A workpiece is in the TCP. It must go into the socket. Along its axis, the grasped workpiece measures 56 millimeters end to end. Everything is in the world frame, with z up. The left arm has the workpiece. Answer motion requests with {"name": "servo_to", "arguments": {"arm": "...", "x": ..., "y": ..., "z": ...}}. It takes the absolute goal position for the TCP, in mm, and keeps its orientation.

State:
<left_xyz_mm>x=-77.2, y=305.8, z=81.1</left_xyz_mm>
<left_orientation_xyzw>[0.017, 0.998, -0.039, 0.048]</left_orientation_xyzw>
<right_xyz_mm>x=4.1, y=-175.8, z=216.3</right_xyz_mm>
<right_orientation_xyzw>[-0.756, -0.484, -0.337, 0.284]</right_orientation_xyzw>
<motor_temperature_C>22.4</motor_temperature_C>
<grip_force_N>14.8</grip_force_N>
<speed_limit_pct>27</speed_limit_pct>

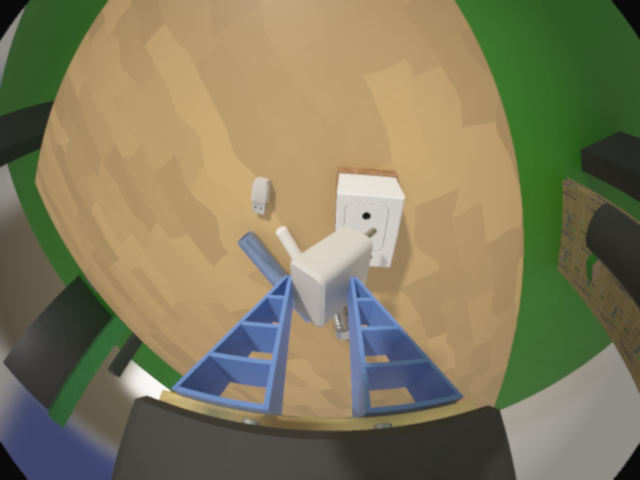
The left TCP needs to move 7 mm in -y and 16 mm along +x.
{"name": "servo_to", "arguments": {"arm": "left", "x": -61.2, "y": 298.8, "z": 81.1}}
